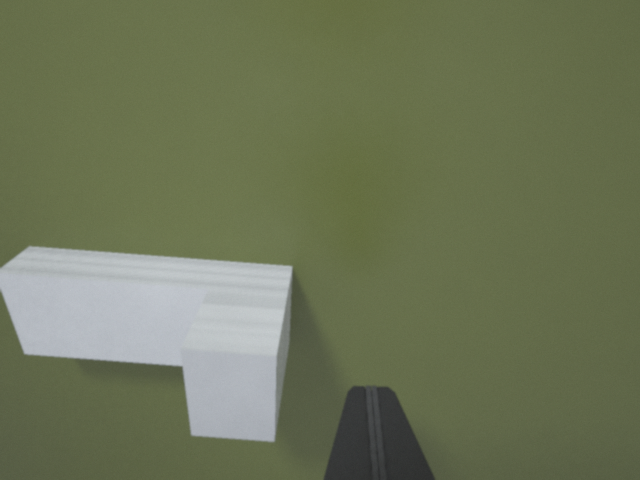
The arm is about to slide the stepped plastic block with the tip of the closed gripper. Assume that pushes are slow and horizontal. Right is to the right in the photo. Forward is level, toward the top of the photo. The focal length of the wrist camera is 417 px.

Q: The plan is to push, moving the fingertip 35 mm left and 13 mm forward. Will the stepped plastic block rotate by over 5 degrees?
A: Yes.

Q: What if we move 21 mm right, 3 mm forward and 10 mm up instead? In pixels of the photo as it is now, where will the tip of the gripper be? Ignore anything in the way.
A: [466, 418]

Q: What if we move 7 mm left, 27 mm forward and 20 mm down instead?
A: [345, 258]

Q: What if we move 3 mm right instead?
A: [381, 391]

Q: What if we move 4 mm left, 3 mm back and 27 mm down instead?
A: [350, 327]

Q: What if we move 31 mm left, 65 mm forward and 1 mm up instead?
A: [214, 136]

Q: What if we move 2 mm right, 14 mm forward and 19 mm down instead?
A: [374, 301]
